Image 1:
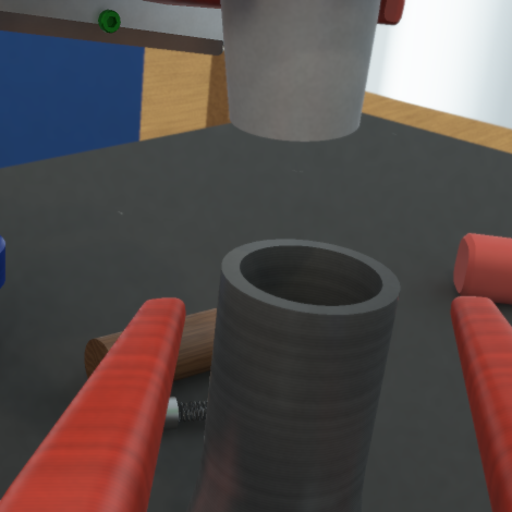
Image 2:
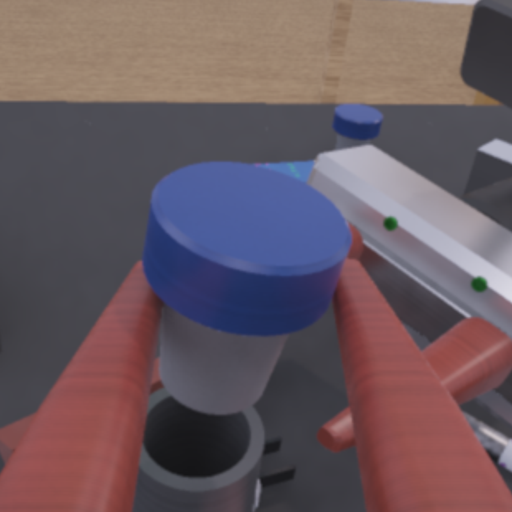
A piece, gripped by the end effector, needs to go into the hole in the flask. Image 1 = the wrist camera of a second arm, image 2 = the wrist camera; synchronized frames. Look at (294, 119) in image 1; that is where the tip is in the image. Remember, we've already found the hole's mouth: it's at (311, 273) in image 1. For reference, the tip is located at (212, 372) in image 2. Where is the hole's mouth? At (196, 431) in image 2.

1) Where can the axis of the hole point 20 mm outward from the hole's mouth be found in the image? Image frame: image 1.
(328, 159)
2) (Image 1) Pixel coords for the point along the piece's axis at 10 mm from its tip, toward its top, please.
(297, 57)
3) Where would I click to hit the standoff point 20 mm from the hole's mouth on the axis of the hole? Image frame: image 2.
(202, 365)
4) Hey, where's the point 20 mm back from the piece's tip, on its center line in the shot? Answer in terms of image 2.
(233, 291)
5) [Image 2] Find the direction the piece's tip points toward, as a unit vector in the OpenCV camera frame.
[-0.21, 0.83, 0.52]
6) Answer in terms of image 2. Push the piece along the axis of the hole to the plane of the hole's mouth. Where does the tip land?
(204, 456)
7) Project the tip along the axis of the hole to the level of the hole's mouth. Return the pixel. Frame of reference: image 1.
(276, 261)
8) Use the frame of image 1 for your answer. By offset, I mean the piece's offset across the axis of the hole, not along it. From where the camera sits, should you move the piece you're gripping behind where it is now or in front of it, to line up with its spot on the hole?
In front
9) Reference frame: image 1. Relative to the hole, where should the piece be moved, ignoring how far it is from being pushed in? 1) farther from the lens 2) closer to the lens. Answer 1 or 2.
2
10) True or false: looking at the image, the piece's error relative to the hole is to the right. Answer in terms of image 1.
False
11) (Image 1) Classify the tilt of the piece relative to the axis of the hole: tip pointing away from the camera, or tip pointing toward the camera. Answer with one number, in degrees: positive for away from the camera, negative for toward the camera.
5
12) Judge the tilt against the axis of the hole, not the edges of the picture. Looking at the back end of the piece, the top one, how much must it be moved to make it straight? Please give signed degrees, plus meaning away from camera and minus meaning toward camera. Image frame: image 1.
+5°
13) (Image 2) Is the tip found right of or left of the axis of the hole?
right
